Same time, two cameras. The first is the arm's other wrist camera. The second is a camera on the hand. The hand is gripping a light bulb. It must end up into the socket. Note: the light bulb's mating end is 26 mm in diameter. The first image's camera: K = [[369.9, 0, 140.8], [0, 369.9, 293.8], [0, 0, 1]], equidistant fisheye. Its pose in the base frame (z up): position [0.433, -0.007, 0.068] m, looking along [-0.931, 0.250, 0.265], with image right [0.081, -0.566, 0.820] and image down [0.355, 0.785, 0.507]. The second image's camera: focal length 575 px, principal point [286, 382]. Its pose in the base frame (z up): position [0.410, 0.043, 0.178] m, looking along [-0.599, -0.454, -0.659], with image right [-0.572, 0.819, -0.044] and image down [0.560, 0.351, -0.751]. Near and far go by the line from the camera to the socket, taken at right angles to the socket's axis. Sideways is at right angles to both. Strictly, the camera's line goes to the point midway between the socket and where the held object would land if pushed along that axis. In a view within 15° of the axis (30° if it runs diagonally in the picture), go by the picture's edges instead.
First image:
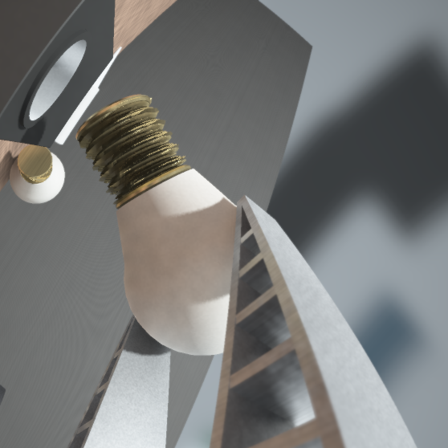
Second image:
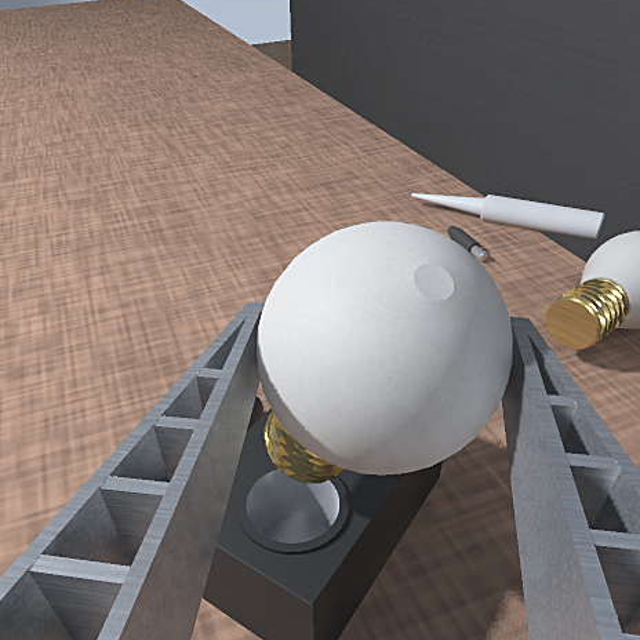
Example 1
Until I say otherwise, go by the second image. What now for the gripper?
Swing the light bulb's back end 14.0 degrees left and 25.1 degrees farther from the camera, pivoting on its leading end. Shift the light bulb 5.4 mm left and 7.6 mm closer to the camera. Then guide it straight in.
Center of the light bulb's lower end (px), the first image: [111, 116]
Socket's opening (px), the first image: [58, 80]
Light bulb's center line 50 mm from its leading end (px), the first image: [194, 261]
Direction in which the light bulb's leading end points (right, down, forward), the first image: [-0.49, -0.86, -0.16]
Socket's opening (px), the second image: [292, 502]
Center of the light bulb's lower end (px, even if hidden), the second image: [309, 439]
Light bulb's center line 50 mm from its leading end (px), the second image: [370, 361]
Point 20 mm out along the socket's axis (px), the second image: [289, 456]
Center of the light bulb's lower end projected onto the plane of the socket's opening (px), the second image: [310, 481]
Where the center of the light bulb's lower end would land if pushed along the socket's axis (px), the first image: [62, 86]
